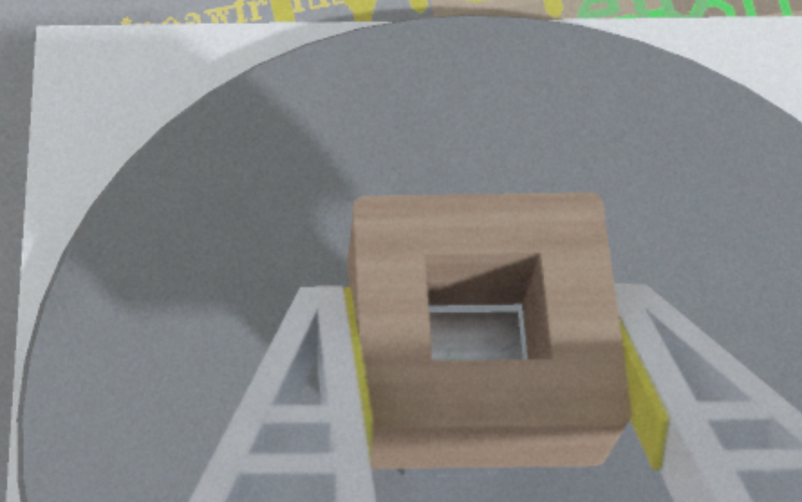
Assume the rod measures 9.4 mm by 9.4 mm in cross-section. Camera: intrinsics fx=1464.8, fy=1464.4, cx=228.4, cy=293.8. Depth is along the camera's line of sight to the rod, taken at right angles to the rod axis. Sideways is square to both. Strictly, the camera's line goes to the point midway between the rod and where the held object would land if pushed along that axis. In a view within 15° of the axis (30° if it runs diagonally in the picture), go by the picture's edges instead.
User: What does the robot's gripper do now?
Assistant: It's lined up and straight, so push it straight on.
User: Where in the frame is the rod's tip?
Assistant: (471, 358)
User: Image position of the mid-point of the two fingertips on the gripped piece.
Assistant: (471, 308)
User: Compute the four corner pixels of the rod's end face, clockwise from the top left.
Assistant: (417, 312), (518, 311), (527, 405), (423, 406)
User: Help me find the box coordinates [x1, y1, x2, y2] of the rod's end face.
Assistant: [417, 311, 527, 406]
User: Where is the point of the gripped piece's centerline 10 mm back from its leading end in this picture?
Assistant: (486, 307)
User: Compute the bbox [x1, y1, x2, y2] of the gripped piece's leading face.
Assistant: [346, 247, 606, 470]
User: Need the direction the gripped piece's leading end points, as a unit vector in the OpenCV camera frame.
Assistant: [0.02, 0.44, 0.90]
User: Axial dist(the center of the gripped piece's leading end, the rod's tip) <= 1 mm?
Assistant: Yes
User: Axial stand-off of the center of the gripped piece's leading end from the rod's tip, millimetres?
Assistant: 0.2 mm
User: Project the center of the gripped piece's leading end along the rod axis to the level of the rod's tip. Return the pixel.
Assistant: (471, 355)
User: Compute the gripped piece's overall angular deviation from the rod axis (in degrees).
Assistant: 0.4
